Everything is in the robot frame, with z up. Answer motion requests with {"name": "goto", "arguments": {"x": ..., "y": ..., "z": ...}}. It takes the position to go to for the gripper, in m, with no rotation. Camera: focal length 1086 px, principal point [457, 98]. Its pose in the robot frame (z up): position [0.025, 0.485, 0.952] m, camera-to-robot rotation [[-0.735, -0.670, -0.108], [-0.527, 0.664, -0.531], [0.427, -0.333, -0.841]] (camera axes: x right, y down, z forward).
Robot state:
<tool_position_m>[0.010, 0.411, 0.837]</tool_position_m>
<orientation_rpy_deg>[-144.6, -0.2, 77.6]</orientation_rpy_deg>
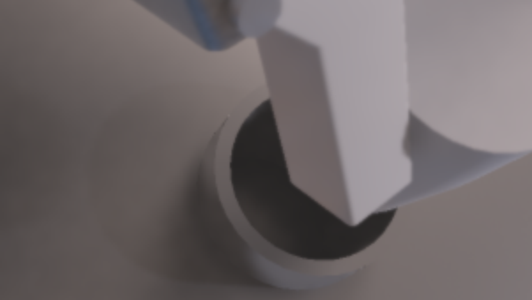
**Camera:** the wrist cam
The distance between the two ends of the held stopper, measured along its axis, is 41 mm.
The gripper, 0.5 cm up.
{"name": "goto", "arguments": {"x": 0.010, "y": 0.411, "z": 0.842}}
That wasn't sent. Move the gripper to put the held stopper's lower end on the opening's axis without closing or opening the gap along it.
{"name": "goto", "arguments": {"x": 0.010, "y": 0.411, "z": 0.837}}
